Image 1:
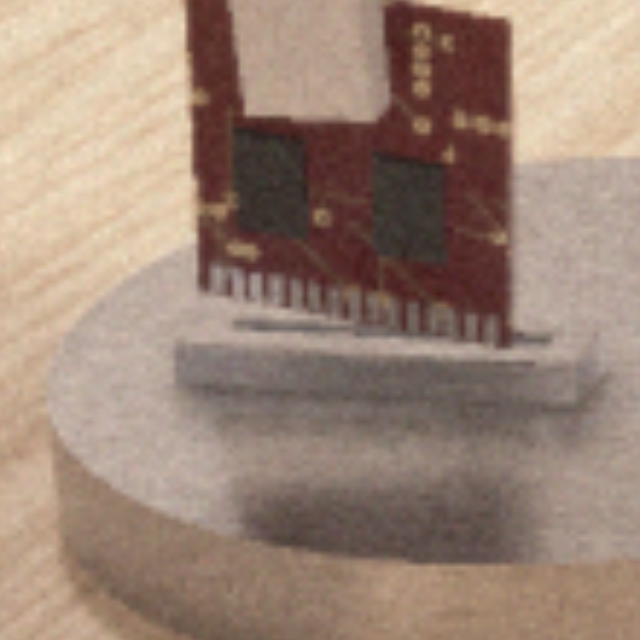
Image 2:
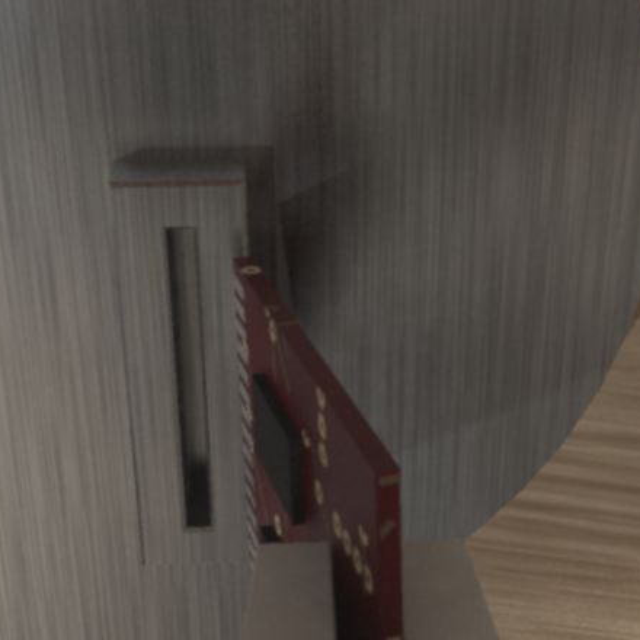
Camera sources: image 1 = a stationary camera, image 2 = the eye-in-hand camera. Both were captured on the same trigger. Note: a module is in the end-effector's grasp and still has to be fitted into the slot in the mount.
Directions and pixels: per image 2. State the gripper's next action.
Tilt the module's rear end 14 deg left and 10 deg away from the camera, pivoting on its leading end. Move the module 0.6 cm left and 0.1 cm toward the camera. Then guide it straight in.
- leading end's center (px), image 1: (357, 317)
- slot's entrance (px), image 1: (390, 331)
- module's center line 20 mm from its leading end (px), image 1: (352, 156)
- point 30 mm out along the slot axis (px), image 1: (365, 48)
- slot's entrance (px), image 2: (189, 389)
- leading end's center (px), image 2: (250, 423)
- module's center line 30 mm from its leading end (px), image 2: (349, 613)
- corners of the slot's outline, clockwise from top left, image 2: (165, 231), (192, 230), (210, 529), (186, 529)
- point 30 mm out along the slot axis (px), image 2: (164, 626)
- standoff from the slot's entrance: 0.4 cm
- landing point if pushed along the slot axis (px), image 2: (251, 398)
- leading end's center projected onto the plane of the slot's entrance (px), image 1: (360, 352)

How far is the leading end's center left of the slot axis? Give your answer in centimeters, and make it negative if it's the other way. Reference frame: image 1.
0.3
